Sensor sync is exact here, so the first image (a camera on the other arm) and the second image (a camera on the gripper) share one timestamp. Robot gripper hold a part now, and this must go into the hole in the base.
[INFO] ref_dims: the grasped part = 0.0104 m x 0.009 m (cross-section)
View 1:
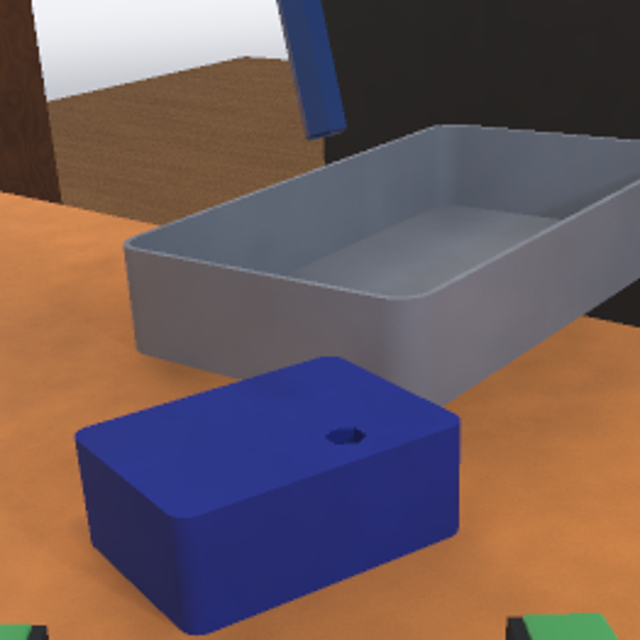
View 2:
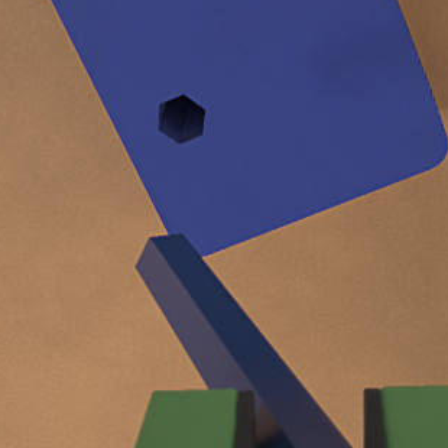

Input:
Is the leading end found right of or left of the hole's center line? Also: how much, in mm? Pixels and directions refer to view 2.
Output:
3.5 mm right

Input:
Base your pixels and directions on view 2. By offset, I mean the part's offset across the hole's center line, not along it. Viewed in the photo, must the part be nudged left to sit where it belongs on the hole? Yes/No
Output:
Yes

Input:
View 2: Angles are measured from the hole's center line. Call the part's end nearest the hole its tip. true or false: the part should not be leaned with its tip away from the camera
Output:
true

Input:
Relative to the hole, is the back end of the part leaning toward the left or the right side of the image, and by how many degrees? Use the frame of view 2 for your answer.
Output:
Toward the right side, 14 degrees

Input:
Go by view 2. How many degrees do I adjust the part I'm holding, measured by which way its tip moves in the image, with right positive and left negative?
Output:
14°

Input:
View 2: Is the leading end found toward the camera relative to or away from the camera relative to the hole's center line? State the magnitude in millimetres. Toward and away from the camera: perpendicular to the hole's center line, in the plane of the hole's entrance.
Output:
2.2 mm toward

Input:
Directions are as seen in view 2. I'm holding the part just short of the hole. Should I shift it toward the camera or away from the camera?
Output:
I should shift it away from the camera.

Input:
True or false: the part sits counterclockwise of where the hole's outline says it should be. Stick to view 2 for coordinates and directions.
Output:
False.

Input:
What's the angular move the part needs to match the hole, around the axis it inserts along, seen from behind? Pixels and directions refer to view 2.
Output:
21 degrees counterclockwise

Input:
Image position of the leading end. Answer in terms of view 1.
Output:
(326, 135)

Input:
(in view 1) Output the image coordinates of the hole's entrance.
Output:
(345, 435)

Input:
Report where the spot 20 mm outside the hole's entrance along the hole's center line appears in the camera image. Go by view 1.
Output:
(343, 364)

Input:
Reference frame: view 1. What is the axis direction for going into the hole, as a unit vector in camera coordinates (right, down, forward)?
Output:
[0.06, 0.86, 0.50]

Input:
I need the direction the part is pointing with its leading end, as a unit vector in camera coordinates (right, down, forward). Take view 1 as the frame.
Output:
[0.23, 0.94, 0.25]

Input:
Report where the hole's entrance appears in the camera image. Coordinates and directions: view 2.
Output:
(181, 119)

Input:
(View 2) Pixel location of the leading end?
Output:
(167, 261)

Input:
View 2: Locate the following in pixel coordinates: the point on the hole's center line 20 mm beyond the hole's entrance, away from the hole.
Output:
(173, 151)

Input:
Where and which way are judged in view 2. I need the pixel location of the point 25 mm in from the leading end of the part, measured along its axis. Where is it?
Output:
(201, 311)

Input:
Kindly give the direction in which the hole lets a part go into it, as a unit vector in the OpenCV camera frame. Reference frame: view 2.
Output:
[0.00, -0.44, 0.90]

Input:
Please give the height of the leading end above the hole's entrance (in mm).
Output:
75.5

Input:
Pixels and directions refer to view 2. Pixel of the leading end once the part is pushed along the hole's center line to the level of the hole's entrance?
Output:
(200, 114)

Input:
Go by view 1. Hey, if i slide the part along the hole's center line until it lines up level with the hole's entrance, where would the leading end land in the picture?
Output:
(338, 429)

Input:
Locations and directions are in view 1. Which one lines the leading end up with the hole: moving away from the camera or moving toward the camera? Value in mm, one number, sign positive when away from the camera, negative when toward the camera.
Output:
-3.6
